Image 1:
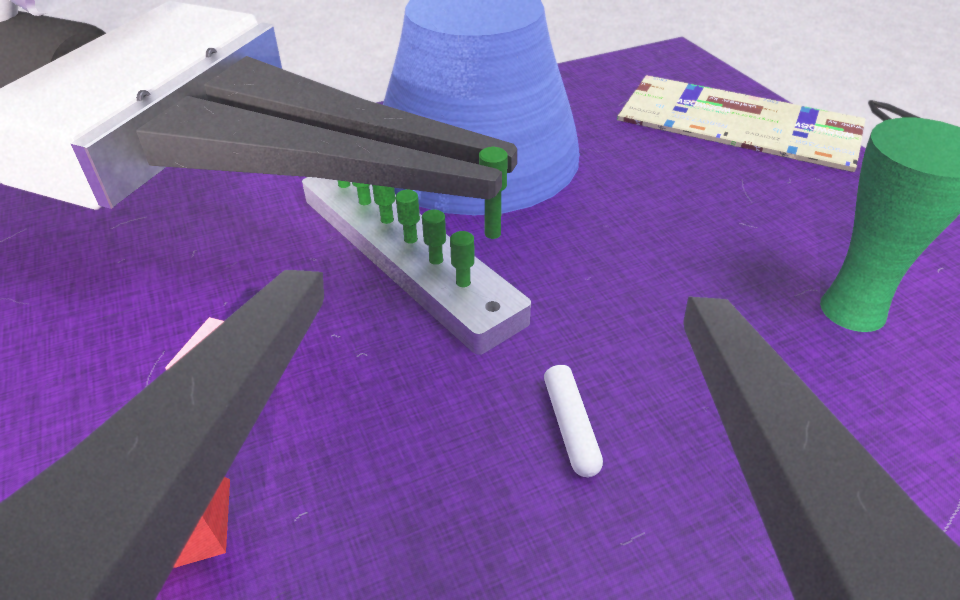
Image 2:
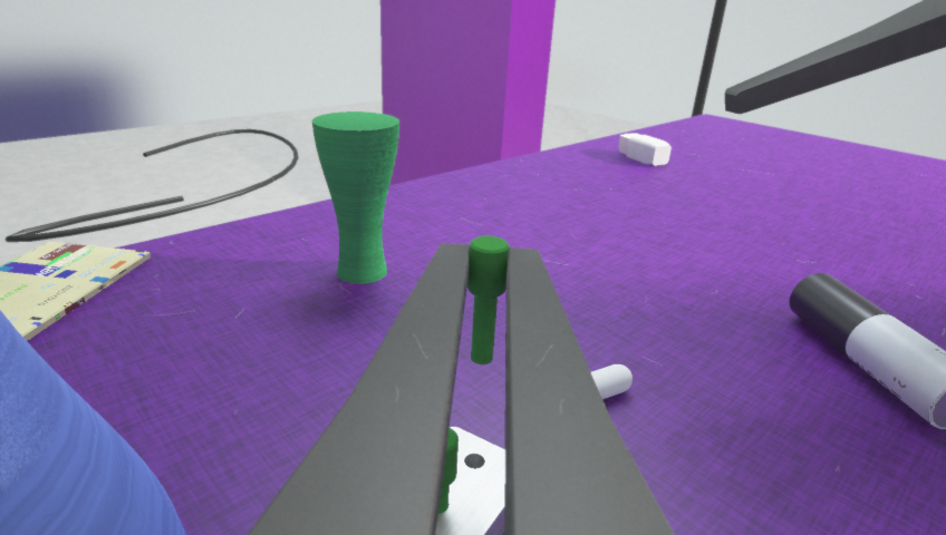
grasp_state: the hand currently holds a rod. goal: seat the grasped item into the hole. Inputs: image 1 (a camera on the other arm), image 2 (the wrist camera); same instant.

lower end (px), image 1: [492, 233]
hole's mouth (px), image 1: [492, 306]
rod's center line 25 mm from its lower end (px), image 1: [493, 167]
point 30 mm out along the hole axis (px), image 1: [492, 239]
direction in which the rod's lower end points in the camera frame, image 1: [0.01, 0.73, 0.68]
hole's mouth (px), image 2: [474, 460]
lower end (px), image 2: [481, 358]
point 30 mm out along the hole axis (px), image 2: [481, 366]
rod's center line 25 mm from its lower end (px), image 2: [488, 262]
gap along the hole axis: 32.3 mm
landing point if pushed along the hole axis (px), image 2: [474, 461]
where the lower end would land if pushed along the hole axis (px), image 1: [492, 306]
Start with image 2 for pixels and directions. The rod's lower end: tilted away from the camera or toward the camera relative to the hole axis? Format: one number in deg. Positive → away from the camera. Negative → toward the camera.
0.0
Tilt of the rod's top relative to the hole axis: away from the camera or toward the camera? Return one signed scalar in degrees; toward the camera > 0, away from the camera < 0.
0.0
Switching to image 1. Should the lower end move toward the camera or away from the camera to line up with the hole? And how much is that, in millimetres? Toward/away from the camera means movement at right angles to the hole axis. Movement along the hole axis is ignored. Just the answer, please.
0.0 mm
